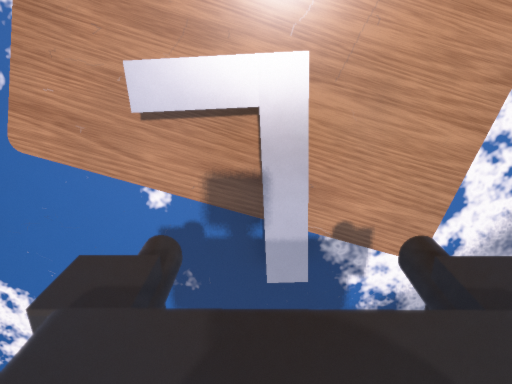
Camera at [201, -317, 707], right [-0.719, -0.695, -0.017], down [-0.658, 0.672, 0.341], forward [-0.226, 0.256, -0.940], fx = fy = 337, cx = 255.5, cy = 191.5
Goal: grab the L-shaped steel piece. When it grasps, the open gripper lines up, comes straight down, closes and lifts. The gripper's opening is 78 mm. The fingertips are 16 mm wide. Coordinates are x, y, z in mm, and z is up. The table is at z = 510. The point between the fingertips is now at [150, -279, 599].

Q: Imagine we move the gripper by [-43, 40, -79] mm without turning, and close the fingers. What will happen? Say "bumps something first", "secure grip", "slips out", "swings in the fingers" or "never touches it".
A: swings in the fingers

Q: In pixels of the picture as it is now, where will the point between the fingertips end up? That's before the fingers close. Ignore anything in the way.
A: [281, 270]

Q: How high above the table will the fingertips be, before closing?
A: 10 mm

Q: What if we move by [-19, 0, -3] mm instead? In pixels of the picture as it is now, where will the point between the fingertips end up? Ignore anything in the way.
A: [322, 278]

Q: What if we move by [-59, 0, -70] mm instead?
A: [349, 254]

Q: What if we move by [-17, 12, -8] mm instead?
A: [295, 287]

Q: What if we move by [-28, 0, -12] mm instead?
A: [333, 279]

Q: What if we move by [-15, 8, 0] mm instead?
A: [303, 290]

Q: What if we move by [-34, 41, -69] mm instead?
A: [270, 271]

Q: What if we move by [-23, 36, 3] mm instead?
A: [264, 347]
